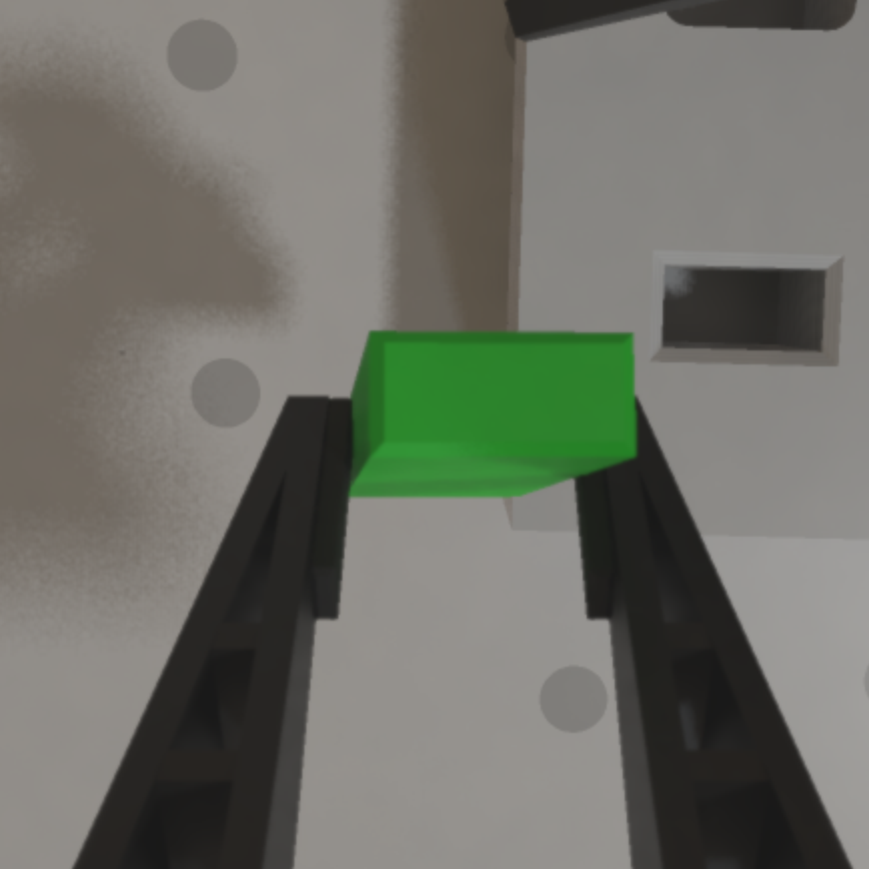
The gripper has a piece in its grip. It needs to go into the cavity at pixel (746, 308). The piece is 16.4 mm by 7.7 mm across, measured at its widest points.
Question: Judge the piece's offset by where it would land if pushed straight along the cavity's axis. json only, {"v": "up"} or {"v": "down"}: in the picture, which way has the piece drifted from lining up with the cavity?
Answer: {"v": "down"}
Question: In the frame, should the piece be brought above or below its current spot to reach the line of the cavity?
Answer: Above
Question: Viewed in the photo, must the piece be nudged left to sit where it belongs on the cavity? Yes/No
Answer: No
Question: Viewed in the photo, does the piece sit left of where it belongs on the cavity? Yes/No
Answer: Yes
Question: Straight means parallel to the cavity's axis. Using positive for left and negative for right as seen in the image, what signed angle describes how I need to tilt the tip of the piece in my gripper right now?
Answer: -5.1°
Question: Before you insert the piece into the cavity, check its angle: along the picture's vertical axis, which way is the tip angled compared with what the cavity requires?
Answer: Down
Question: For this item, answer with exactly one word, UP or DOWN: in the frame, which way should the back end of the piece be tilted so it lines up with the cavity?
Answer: DOWN
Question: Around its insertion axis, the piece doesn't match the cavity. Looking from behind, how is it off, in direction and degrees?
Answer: Counter-clockwise by 1.6°
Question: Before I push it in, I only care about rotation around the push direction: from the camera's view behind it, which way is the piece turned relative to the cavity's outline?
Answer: Counterclockwise
